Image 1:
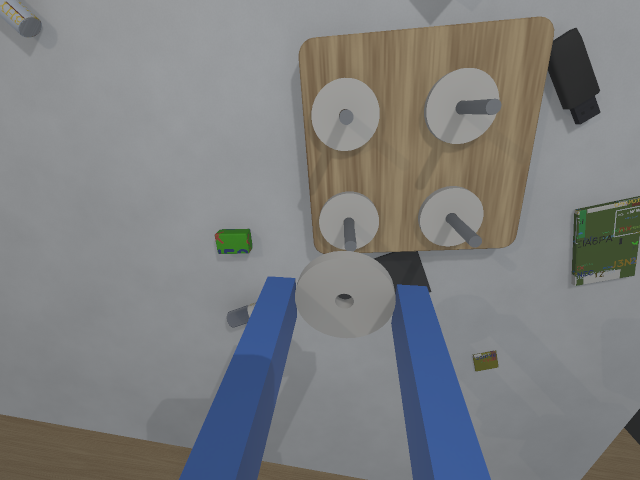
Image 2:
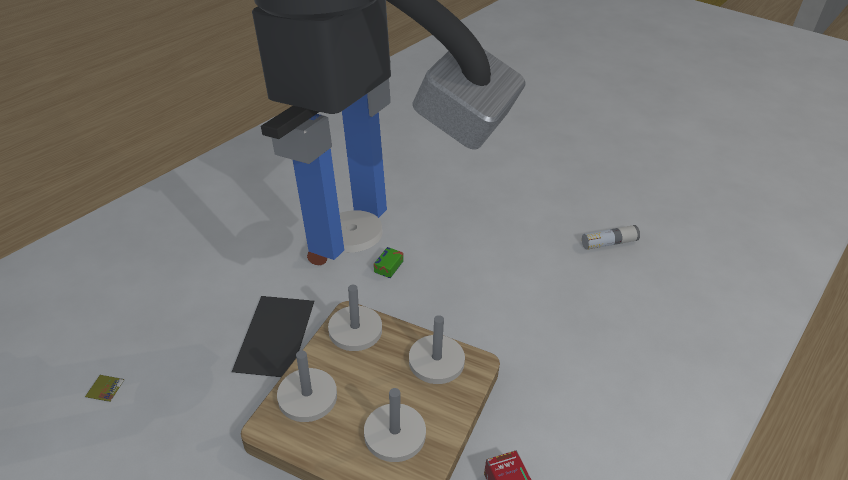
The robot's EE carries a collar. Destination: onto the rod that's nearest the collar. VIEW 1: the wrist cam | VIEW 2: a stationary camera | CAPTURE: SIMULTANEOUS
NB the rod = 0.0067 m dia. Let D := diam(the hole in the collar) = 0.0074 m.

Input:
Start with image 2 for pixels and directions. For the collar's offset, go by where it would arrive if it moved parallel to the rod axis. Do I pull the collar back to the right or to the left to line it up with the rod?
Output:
left

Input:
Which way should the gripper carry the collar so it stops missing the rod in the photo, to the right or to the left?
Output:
It should carry it to the left.

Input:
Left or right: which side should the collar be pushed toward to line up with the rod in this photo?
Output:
left

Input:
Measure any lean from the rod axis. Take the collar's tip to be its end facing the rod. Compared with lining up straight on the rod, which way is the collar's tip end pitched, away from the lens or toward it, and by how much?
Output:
Toward the lens, 5°

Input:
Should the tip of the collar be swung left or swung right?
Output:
It should be swung left.

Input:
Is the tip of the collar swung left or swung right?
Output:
It's swung right.

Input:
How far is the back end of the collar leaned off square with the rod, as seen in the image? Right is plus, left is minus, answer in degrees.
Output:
-3°

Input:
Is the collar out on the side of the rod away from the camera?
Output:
Yes
